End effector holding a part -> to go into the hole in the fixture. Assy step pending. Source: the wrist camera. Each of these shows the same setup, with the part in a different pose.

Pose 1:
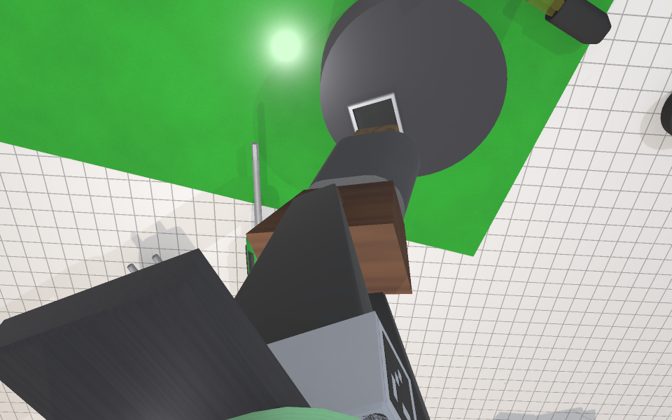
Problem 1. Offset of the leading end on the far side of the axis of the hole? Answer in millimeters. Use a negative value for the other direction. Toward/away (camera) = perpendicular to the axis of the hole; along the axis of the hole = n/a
0
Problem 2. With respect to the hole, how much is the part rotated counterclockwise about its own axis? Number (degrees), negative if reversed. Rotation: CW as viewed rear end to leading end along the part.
0
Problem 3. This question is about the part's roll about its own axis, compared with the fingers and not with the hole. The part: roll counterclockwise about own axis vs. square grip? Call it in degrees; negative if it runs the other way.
-6
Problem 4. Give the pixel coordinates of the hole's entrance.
(376, 122)
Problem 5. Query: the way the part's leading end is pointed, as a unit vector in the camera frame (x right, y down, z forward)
[0.28, -0.56, 0.78]

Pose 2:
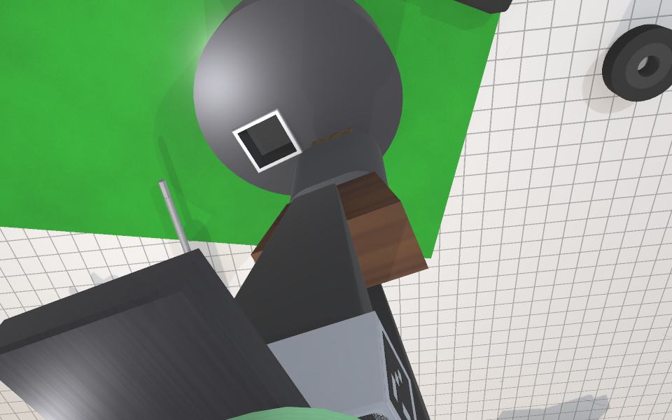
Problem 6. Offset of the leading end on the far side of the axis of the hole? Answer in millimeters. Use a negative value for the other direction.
3
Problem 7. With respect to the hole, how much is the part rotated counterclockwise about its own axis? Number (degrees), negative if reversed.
-3
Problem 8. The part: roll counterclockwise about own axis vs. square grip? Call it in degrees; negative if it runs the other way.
0
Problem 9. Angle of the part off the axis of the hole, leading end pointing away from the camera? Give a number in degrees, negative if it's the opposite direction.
0
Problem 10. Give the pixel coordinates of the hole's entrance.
(267, 142)
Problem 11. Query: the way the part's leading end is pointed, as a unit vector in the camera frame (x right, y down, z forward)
[0.00, -0.52, 0.85]

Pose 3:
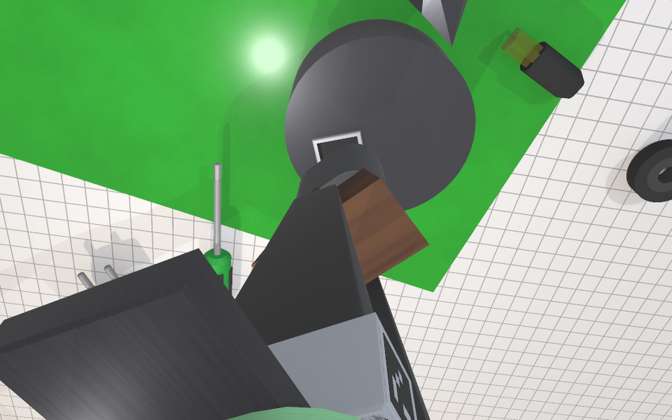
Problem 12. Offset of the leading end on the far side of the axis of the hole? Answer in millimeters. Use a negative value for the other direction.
0
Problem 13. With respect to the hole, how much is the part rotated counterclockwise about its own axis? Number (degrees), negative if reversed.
26
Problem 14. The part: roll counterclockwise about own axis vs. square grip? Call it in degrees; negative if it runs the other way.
13
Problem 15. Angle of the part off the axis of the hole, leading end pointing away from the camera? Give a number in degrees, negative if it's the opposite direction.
8
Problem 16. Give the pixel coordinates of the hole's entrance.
(340, 158)
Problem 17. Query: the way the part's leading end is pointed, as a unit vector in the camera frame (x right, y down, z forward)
[0.02, -0.39, 0.92]

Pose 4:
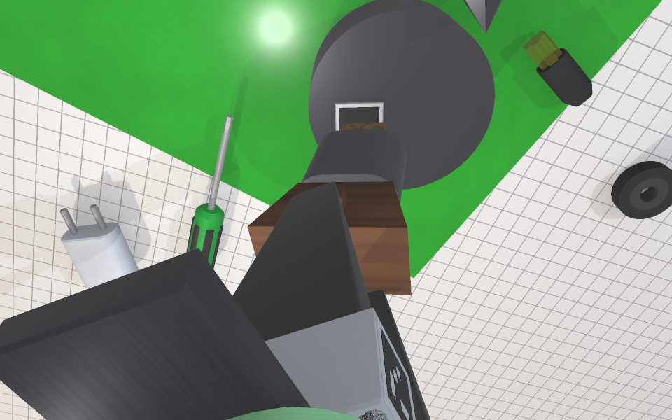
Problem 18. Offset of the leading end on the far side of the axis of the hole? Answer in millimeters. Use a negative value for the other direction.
-2
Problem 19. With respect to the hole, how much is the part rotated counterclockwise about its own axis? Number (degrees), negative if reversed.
6
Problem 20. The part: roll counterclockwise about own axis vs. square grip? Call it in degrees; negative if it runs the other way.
-16
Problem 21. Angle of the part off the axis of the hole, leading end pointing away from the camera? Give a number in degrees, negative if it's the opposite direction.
-2
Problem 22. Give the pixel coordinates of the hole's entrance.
(359, 126)
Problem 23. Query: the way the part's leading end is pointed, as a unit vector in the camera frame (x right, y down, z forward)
[0.19, -0.57, 0.80]

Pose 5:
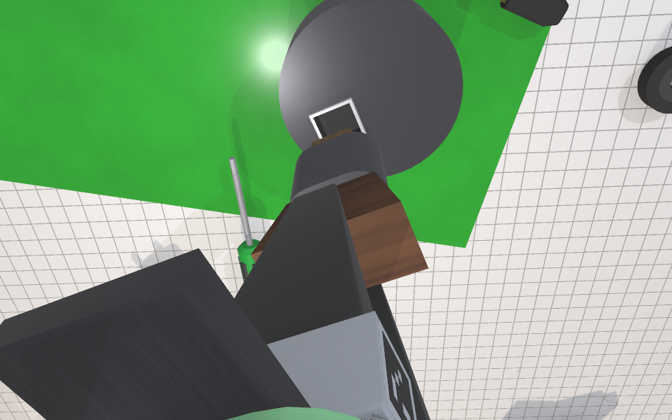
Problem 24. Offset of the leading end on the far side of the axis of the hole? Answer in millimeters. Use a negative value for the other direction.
0
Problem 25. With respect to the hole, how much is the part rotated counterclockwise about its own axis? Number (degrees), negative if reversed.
0
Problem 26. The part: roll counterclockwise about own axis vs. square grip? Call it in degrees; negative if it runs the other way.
0
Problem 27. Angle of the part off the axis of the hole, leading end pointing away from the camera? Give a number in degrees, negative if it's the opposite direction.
0
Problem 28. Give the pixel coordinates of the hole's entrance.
(338, 127)
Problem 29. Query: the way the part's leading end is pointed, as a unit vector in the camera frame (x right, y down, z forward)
[0.00, -0.52, 0.85]

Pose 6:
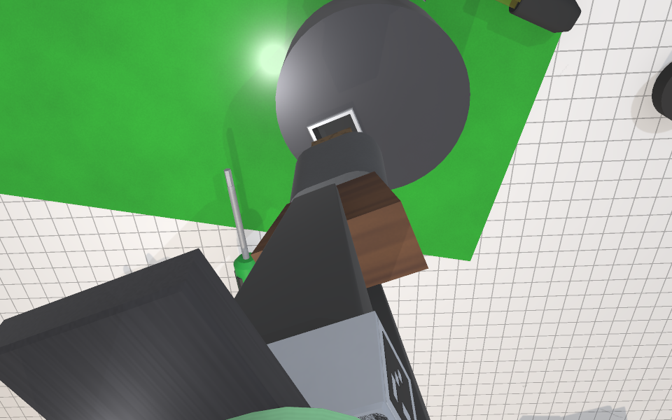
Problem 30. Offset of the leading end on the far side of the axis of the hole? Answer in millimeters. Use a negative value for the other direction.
0
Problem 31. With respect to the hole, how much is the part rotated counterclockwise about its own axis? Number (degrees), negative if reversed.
0
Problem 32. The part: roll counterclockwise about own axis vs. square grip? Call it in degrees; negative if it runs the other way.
0
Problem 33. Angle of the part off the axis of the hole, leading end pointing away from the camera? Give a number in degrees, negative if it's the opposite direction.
0
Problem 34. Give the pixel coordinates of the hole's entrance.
(338, 139)
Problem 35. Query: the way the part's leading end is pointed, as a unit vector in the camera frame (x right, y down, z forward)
[0.00, -0.52, 0.85]
